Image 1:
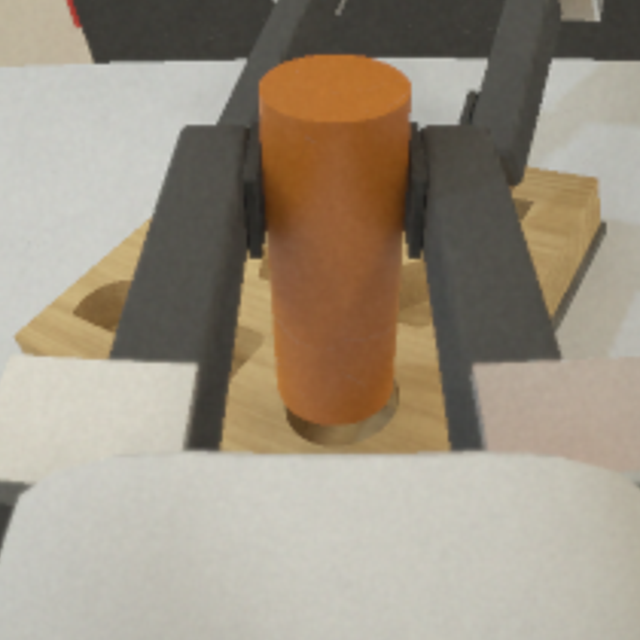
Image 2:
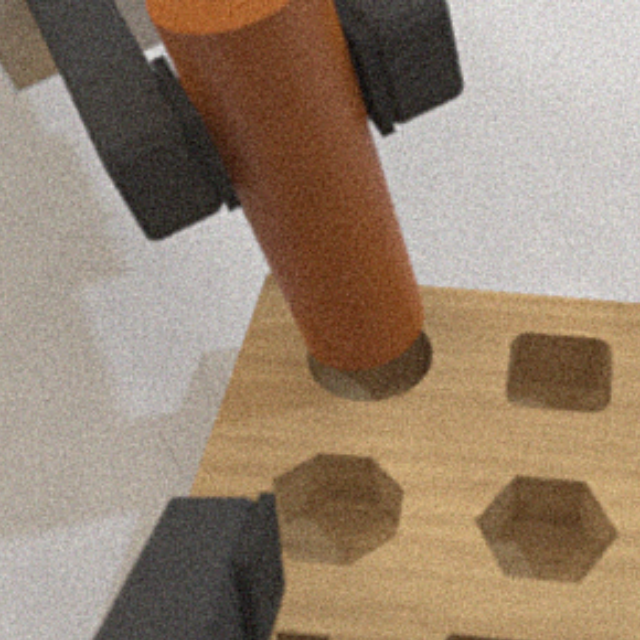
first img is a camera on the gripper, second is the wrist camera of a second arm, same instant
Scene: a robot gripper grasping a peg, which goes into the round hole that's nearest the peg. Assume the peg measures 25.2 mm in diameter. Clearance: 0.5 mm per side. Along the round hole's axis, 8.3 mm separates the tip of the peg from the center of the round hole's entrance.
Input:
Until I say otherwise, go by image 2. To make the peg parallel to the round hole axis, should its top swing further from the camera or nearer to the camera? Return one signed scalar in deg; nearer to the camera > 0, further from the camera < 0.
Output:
-3.4
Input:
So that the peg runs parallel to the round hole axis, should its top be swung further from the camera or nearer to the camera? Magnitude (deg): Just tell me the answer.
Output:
3.4° further
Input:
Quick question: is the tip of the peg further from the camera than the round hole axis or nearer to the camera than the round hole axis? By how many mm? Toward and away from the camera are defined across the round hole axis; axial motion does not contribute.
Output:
1.3 mm further
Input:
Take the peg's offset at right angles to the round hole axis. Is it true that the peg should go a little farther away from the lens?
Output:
No
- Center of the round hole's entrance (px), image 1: (342, 400)
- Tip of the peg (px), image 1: (335, 381)
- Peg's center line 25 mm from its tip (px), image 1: (335, 295)
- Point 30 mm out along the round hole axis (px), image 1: (314, 304)
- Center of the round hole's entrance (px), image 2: (370, 355)
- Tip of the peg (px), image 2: (364, 321)
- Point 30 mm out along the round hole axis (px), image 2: (357, 236)
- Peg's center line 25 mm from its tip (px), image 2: (327, 226)
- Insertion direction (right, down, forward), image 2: [-0.01, 0.57, 0.82]
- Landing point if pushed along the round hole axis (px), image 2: (367, 351)
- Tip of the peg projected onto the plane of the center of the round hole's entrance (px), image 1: (342, 405)
